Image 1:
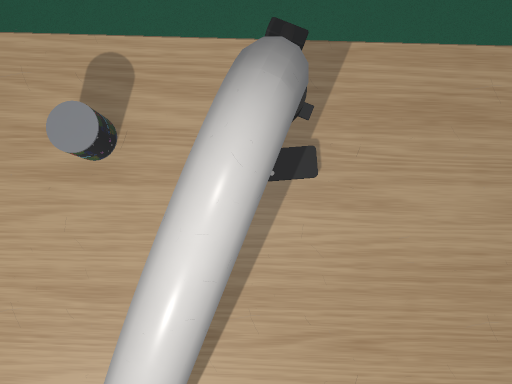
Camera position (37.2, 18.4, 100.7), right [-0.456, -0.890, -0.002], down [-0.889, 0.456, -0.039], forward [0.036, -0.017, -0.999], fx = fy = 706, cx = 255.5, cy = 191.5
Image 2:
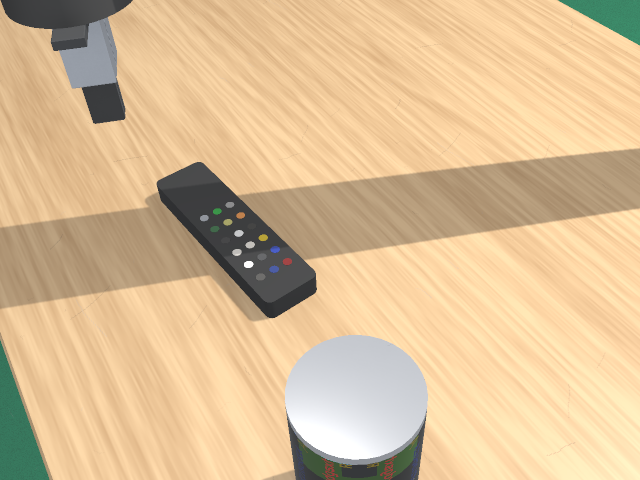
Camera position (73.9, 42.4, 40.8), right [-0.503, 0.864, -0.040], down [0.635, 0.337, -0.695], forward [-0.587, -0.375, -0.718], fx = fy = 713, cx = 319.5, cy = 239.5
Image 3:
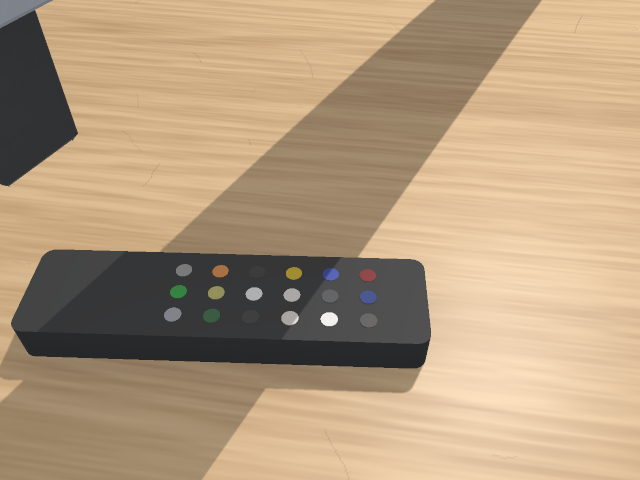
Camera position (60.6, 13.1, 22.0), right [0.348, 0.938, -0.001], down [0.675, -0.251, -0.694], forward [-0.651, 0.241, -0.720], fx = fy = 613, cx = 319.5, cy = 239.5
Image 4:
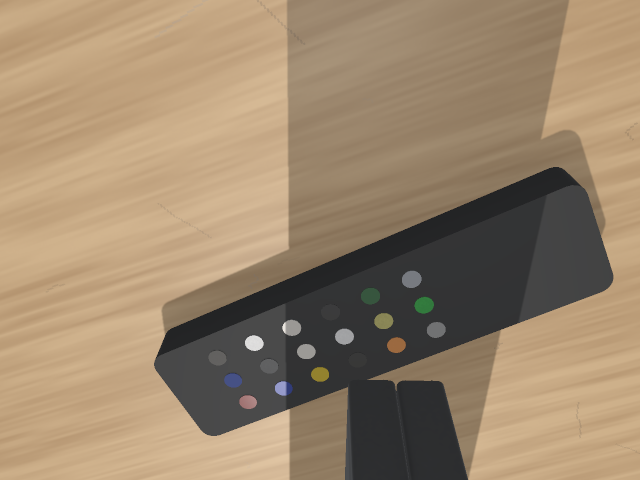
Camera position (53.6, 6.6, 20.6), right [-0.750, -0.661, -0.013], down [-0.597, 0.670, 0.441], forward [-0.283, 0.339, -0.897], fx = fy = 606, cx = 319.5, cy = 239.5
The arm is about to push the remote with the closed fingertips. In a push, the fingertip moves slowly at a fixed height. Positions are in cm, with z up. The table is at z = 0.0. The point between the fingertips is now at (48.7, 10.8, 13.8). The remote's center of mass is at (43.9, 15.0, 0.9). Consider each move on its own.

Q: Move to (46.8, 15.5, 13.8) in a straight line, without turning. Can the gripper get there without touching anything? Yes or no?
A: Yes

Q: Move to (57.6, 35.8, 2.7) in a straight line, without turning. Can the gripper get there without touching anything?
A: No

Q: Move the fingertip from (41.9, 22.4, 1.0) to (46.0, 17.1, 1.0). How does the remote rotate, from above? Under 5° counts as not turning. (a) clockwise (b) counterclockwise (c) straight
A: a

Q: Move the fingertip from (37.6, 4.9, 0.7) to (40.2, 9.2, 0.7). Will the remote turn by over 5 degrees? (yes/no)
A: no

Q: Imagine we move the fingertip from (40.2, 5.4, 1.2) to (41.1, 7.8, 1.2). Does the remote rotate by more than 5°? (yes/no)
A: no

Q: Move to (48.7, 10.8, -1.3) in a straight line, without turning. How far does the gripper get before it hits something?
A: About 13.9 cm
